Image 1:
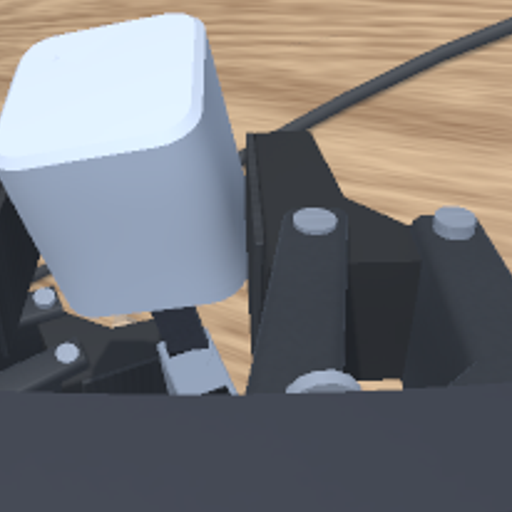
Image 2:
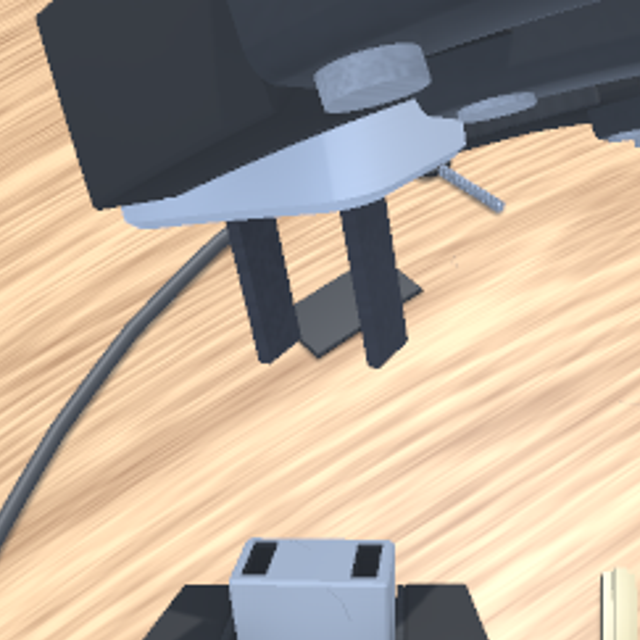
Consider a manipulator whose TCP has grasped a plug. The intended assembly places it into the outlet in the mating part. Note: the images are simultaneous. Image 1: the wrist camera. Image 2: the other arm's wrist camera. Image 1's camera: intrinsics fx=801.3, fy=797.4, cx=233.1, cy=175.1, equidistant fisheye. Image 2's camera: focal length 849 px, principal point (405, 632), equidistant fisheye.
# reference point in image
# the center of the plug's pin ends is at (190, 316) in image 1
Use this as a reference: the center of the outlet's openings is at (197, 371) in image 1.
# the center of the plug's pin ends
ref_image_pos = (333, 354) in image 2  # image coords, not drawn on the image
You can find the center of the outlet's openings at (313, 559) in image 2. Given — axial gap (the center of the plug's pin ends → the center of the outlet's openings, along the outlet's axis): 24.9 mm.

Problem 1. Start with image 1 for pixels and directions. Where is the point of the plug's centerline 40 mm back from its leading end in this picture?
(116, 128)
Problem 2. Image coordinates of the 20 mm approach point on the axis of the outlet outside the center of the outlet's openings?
(188, 314)
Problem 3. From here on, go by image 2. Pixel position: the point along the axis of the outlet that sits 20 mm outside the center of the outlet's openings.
(301, 396)
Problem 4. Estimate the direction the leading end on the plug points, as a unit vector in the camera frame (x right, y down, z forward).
[0.14, 0.74, 0.66]
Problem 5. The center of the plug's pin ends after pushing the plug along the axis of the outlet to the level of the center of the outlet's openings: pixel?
(343, 561)
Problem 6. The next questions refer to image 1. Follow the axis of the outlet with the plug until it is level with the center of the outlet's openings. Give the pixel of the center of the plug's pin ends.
(202, 387)
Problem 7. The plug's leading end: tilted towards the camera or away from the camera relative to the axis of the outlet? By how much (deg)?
towards, 5 degrees
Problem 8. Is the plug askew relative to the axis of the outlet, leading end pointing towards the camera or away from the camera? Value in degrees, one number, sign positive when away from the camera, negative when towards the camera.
-5
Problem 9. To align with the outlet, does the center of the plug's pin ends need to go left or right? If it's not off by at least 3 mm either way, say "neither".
neither
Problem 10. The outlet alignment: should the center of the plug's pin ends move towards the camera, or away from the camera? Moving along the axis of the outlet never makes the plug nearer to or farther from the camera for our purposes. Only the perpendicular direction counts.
away
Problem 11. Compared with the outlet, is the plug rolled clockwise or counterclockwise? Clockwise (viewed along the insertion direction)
clockwise
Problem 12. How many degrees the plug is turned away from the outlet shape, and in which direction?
21° clockwise
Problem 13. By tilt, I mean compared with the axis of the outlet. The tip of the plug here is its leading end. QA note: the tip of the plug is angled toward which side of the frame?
Right
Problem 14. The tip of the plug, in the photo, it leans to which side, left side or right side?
right
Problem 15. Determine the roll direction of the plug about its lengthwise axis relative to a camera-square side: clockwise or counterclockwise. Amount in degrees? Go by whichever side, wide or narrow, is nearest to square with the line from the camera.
clockwise, 19 degrees
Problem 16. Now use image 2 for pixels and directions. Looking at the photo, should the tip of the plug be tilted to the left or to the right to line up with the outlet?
To the left.
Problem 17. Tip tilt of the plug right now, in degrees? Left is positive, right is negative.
-8°
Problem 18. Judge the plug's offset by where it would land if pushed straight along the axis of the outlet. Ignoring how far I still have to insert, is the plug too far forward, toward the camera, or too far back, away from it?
It's too far forward.
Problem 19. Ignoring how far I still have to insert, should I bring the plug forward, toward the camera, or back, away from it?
I should bring it back.
